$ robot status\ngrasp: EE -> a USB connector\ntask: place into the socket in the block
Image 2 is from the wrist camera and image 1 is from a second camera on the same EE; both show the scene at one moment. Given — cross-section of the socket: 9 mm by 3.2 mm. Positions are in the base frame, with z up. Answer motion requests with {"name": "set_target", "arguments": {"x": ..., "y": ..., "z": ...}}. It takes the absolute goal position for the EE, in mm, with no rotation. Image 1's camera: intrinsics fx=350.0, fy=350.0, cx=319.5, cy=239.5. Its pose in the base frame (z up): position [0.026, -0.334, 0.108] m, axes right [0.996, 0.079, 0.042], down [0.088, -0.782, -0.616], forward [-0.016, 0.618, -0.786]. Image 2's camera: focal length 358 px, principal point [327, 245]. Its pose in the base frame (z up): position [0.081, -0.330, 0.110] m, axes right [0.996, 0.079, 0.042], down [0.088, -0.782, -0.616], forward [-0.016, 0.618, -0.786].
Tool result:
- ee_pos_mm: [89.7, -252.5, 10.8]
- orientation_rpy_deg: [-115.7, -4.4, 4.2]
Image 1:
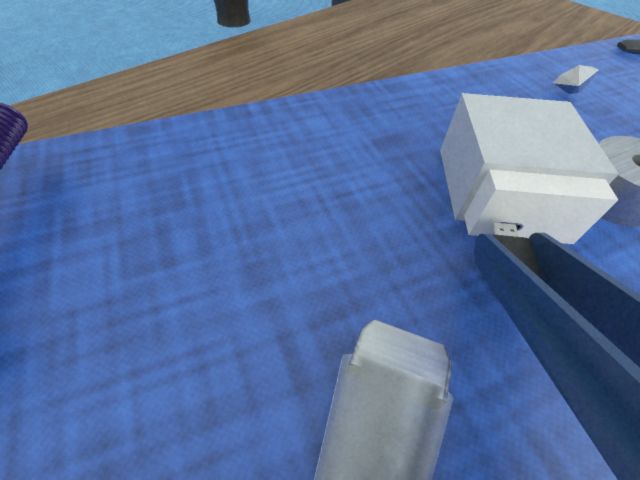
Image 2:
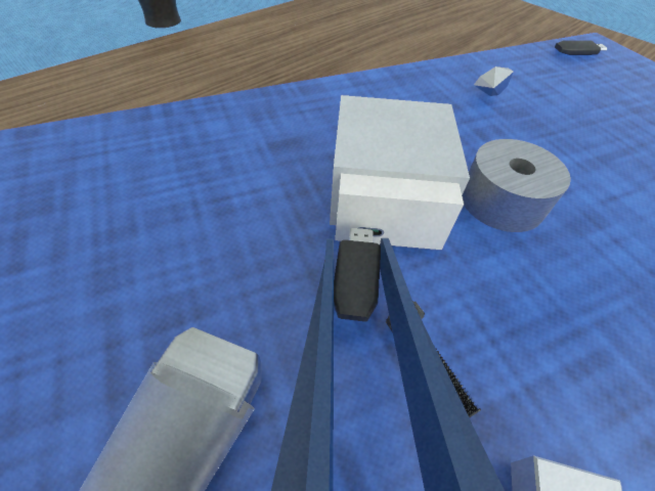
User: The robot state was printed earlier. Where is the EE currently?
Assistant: [89.7, -252.5, 10.8]
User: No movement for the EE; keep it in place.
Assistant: {"name": "set_target", "arguments": {"x": 89.7, "y": -252.5, "z": 10.8}}
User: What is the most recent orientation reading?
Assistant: [-115.7, -4.4, 4.2]
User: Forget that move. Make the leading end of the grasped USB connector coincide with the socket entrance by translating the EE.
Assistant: {"name": "set_target", "arguments": {"x": 93.0, "y": -250.7, "z": 8.4}}
